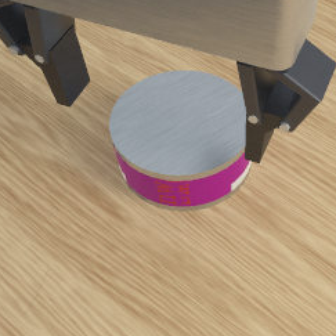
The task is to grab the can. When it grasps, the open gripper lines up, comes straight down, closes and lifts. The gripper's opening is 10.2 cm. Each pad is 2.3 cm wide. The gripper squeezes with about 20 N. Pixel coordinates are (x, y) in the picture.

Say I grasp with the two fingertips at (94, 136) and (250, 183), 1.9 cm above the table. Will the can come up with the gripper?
Yes
